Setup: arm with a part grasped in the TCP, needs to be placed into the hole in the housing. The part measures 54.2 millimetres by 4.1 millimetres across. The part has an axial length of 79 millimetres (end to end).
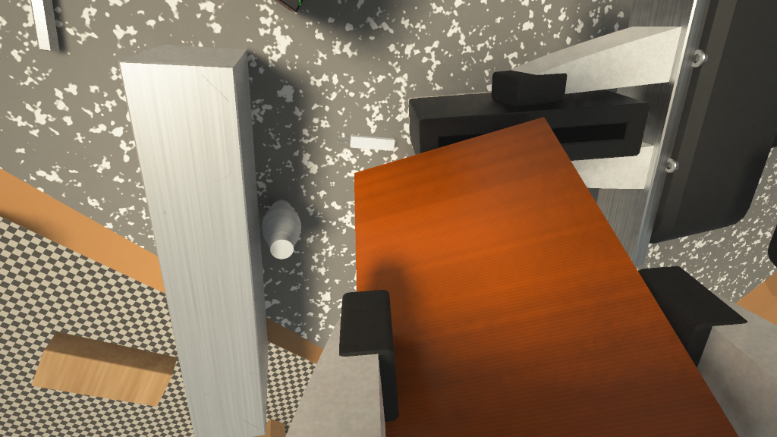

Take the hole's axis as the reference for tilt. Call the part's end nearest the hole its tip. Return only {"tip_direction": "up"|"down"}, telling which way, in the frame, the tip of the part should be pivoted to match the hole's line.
{"tip_direction": "down"}
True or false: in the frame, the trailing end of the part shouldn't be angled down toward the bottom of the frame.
True
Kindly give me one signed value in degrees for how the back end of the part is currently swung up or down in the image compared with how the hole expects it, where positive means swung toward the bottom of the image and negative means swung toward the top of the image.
+20°
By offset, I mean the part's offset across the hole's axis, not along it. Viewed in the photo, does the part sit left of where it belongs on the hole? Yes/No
Yes
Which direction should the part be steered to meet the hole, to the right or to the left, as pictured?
It should be steered to the right.
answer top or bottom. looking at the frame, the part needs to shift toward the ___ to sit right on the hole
top
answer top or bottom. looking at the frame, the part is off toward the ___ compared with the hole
bottom
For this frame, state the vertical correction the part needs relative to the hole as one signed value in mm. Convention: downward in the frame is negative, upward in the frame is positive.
+2.5 mm
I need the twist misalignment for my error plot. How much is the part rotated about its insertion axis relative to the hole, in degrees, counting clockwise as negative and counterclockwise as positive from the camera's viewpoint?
15°
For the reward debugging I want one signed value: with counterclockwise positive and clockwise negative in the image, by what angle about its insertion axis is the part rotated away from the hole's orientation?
15°
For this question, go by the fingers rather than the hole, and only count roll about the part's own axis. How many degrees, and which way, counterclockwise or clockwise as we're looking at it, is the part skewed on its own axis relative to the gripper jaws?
15 degrees counterclockwise
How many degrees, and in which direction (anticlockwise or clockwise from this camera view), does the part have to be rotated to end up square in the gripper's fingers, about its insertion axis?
15°, clockwise
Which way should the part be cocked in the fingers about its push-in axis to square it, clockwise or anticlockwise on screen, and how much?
clockwise, 15°
